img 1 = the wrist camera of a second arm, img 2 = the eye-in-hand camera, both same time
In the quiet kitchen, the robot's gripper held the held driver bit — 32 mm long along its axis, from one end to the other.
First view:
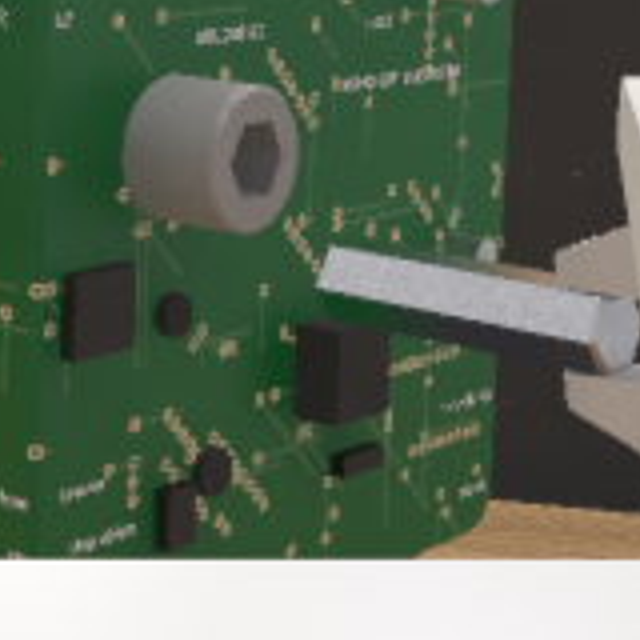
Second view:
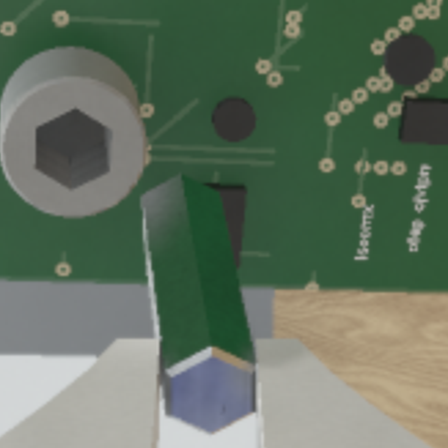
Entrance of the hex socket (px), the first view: (256, 160)
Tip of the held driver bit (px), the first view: (341, 277)
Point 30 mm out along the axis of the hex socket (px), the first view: (519, 200)
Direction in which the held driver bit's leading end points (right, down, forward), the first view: [-0.74, -0.12, 0.66]
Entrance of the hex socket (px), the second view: (73, 149)
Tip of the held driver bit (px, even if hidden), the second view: (180, 211)
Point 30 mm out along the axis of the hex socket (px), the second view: (85, 267)
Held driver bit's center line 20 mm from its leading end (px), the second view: (198, 317)
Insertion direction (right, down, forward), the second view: [-0.11, -0.45, 0.89]
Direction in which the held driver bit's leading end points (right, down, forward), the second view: [-0.09, -0.54, 0.84]
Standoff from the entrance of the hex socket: 12 mm
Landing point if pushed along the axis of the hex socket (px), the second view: (169, 169)
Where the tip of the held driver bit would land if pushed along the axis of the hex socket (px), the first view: (243, 259)
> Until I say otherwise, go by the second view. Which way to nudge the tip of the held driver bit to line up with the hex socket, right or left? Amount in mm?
9 mm left
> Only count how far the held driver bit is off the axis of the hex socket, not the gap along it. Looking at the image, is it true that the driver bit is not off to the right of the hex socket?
No
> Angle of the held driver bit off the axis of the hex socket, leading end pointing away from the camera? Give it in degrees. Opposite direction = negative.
-5
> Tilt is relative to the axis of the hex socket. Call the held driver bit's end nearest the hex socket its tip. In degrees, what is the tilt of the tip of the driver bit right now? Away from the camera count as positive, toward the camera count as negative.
-5°
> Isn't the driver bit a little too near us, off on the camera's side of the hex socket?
No
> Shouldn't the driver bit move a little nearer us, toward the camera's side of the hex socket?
Yes
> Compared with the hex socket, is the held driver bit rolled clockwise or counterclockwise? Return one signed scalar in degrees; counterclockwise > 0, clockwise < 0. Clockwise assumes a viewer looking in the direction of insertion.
5
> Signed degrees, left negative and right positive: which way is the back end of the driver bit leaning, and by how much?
-2°
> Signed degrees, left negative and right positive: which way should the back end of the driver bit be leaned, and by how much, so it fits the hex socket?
+2°
